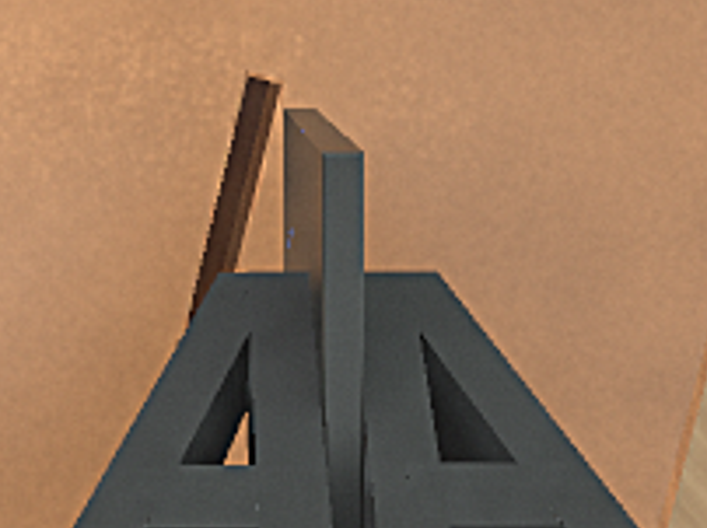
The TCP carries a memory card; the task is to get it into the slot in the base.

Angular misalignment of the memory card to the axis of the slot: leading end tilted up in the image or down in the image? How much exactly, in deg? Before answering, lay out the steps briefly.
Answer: Leading end at (299, 283)
30 mm back along its center line: (339, 385)
If it were straight, that would be at (348, 374)
The difference has a component of 10.6 px down in the image
At about 19.6 px/mm, that's 10.6 / 19.6 = 0.5 mm
Its tail end leans asin(0.5 / 30) = 1° that way, so its leading end points up in the image
So: 1° up
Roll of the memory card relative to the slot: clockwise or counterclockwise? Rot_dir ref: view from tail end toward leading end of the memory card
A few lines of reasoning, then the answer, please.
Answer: Across its leading end, its midline runs from (283, 284) to (314, 283)
Matched to the slot, that would run from (284, 280) to (314, 287)
So it's rolled about 14° counterclockwise
So: counterclockwise
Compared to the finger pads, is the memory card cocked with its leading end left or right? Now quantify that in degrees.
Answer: 0°
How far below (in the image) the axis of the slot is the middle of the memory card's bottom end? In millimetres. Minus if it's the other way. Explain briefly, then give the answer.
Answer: Leading end at (299, 283), slot at (224, 243)
Gap along the axis ≈ 7.8 mm
Pushed straight in, it lands at (290, 267)
Its miss has a component of 23.8 px down in the image
Scale that way ≈ 13.72 px/mm
Offset = 23.8 / 13.72 = 1.7 mm
So: 1.7
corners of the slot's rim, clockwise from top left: (247, 75), (282, 84), (201, 410), (166, 402)
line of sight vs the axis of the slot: 8°
